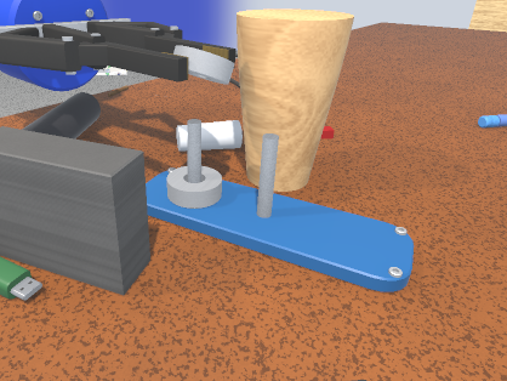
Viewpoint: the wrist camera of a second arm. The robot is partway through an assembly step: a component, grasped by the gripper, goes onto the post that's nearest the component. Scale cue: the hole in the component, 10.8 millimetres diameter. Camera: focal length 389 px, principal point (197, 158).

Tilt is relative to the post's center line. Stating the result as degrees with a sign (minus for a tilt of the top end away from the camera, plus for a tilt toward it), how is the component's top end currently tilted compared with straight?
-17.3°

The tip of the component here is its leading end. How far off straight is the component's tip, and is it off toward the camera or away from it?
17.3°, toward the camera

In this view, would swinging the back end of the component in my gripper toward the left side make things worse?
No

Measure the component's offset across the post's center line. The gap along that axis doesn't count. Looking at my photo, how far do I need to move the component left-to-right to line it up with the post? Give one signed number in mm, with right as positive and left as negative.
-2.2 mm

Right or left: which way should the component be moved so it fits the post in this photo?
left

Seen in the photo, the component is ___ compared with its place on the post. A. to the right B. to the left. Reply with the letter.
A

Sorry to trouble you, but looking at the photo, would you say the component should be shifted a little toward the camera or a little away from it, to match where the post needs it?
toward

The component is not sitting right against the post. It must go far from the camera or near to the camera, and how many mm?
Near to the camera, by 4.0 mm.
